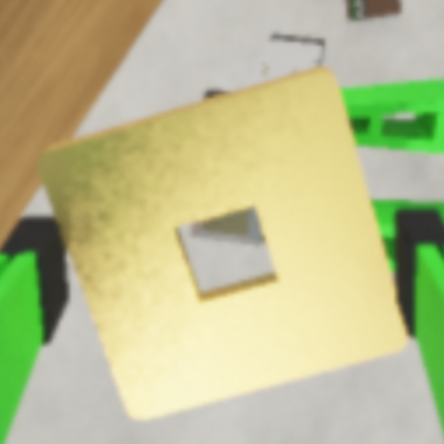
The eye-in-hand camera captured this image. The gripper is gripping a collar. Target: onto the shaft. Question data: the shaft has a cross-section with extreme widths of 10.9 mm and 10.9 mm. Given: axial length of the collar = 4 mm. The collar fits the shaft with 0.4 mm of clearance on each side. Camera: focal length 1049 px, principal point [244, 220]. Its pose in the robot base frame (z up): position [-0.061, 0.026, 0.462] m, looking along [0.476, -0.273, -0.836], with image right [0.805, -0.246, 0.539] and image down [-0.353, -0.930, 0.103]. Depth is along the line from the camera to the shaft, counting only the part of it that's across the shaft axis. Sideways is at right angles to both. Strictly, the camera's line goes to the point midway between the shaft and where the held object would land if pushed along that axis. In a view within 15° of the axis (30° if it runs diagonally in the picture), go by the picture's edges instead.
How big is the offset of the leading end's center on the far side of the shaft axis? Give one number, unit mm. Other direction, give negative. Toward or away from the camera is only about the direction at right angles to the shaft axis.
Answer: 0.9

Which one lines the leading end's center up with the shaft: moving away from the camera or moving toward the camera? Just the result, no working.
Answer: toward

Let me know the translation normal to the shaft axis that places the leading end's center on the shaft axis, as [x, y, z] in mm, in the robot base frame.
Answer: [-0.8, 1.9, -0.7]

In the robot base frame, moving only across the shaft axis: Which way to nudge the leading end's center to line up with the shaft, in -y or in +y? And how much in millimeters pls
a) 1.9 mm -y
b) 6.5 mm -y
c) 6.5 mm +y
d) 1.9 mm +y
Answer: d

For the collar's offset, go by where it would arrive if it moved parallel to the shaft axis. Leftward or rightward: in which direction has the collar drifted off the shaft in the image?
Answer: Rightward

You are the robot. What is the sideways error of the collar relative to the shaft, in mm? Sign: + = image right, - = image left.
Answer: +2.1 mm

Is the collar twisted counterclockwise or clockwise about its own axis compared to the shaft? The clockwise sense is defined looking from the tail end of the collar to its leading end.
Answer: counterclockwise

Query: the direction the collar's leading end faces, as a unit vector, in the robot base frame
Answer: [0.57, 0.04, -0.82]

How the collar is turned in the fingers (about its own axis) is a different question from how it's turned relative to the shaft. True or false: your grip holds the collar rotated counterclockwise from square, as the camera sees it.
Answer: True
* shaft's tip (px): [226, 212]
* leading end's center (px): [227, 244]
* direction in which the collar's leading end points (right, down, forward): [0.01, -0.32, 0.95]
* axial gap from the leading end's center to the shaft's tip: 9.8 mm
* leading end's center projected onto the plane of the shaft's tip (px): [236, 222]
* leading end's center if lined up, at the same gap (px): [216, 233]
